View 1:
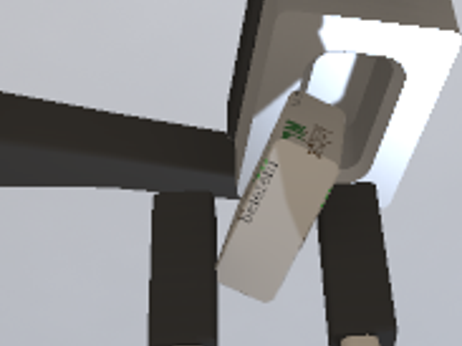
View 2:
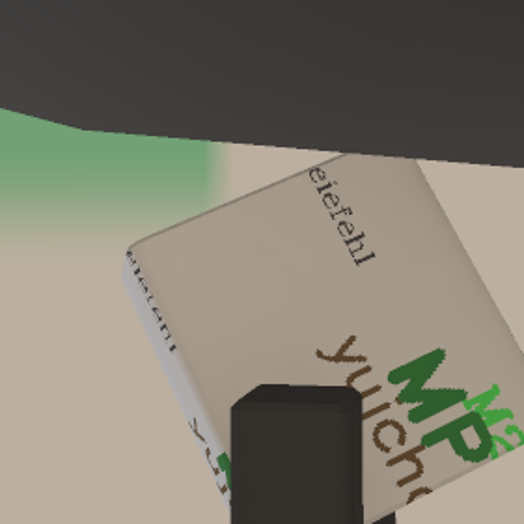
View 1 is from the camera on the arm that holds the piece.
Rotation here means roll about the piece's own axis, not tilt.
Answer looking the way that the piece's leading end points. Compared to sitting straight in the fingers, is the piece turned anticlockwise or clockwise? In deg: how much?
clockwise, 26.8 deg
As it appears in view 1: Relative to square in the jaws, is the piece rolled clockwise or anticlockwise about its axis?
clockwise
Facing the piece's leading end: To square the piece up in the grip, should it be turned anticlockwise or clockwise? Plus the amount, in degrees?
clockwise, 26.8 deg
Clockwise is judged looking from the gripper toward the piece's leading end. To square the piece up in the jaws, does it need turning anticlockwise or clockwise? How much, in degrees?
anticlockwise, 26.8 deg
